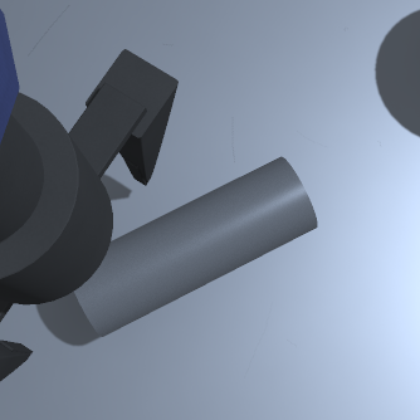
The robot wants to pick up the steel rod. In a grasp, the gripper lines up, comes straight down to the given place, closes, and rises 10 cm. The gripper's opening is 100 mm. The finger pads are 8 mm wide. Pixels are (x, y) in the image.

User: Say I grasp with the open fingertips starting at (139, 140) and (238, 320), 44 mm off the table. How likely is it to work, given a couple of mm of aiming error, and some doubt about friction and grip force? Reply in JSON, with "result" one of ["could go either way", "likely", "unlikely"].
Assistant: {"result": "unlikely"}
